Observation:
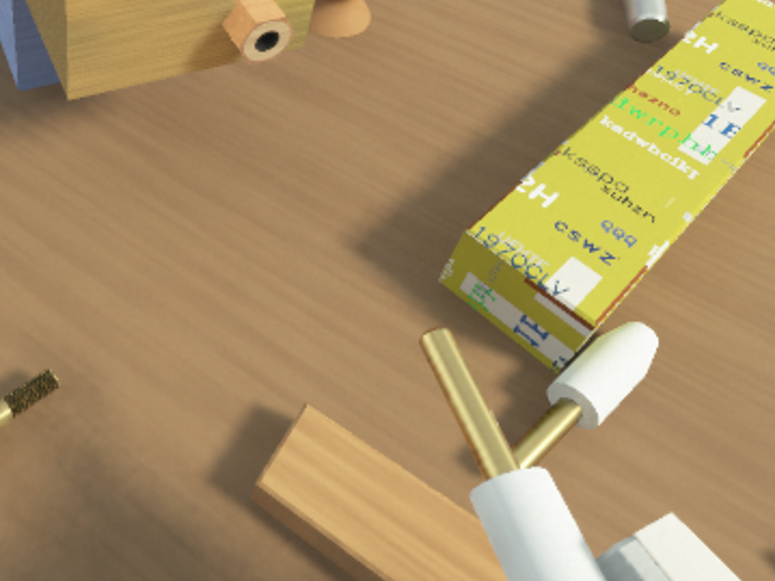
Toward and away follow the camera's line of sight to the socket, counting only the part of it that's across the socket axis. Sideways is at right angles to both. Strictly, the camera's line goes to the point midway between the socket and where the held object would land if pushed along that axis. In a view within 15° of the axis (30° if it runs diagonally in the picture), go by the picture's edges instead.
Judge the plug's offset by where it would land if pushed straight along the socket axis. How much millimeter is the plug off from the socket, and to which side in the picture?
4.7 mm to the left
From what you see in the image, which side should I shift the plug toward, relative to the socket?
The right
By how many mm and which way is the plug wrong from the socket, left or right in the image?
4.7 mm left
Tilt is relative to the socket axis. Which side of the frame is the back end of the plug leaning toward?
Left
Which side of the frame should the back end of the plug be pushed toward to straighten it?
Right
